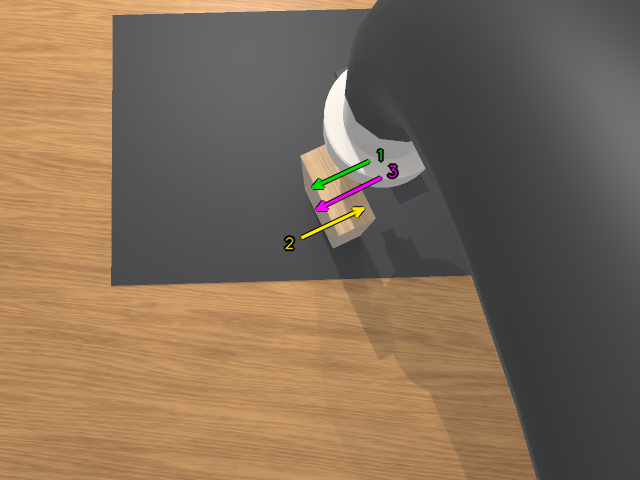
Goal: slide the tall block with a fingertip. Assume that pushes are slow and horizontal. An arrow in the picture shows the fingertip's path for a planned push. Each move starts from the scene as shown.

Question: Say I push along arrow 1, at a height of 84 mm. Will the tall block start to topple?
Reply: Yes.

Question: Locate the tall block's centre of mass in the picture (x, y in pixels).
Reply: [334, 202]

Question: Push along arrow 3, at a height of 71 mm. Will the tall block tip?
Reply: Yes.
